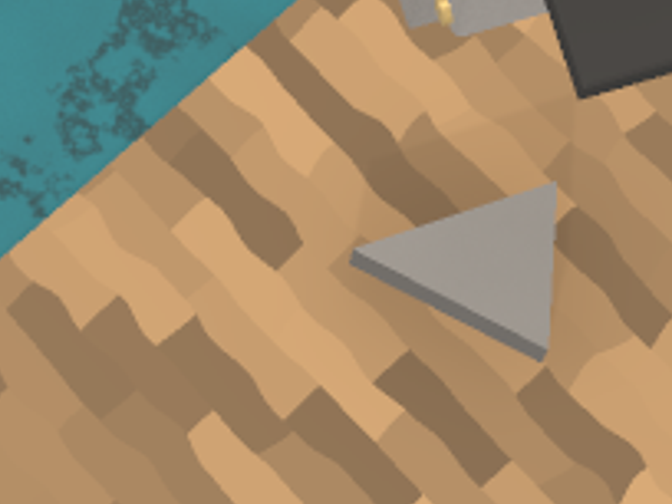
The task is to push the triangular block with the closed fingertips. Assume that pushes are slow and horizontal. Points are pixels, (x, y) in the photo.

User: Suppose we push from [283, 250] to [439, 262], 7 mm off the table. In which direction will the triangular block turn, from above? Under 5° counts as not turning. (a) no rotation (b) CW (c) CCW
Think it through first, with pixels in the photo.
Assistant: In the photo, it goes mostly right.
The center of mass is at [483, 267].
The push's line passes through the center of mass.
Pushing right, through the center of mass, slides it with almost no turn.
Answer: a
